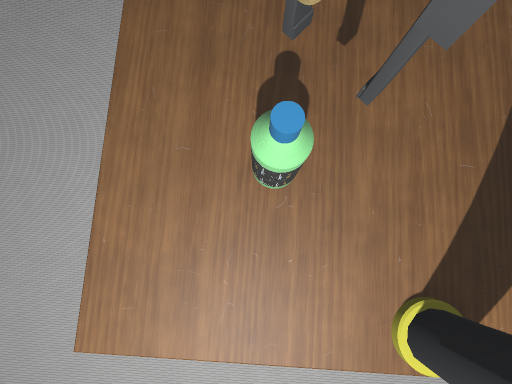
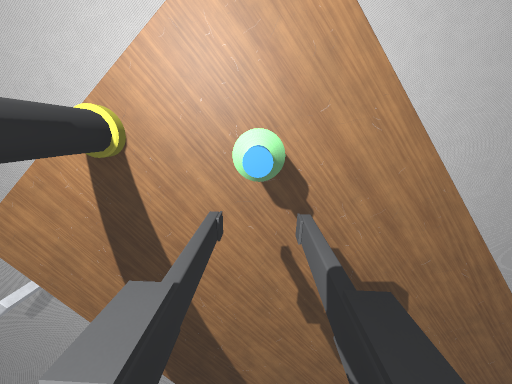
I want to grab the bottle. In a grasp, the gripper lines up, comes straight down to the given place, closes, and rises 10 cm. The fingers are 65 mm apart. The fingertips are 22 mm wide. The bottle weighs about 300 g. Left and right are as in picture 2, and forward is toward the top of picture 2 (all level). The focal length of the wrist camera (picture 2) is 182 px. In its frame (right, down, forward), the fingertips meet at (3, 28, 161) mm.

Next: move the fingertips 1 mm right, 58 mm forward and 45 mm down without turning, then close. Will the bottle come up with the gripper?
Yes.

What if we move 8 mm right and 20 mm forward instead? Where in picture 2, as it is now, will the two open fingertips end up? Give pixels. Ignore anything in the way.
(230, 200) and (307, 203)

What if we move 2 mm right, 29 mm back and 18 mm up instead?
(223, 262) and (300, 265)

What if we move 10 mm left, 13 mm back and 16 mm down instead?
(217, 226) and (282, 229)

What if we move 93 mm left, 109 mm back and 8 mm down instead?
(147, 305) and (204, 307)

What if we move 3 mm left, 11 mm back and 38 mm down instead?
(228, 215) and (286, 217)

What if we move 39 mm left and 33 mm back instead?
(183, 253) and (251, 255)

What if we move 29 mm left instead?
(191, 221) and (263, 224)

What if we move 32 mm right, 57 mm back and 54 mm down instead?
(259, 243) and (310, 245)
